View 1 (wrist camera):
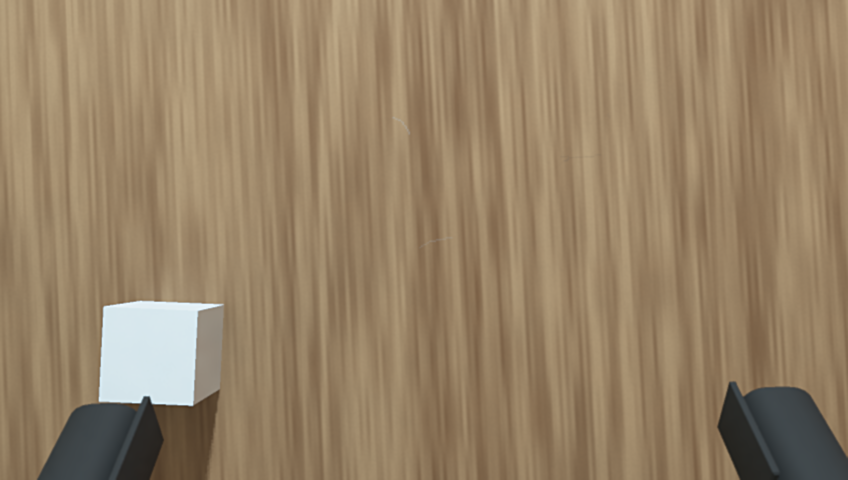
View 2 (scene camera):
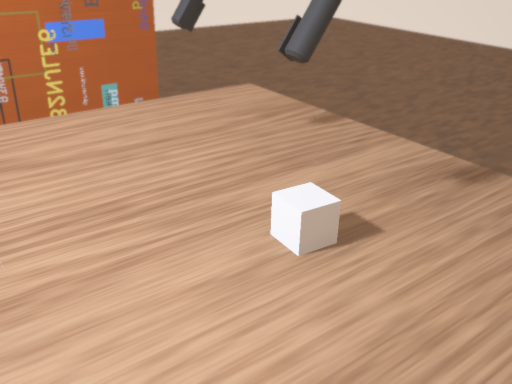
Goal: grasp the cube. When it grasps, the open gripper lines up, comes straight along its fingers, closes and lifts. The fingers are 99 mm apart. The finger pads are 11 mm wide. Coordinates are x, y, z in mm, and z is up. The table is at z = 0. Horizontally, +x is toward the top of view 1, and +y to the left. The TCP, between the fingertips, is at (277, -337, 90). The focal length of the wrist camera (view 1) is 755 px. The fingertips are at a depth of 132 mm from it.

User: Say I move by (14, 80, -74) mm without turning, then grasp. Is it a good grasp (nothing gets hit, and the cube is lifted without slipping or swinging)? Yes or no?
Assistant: Yes
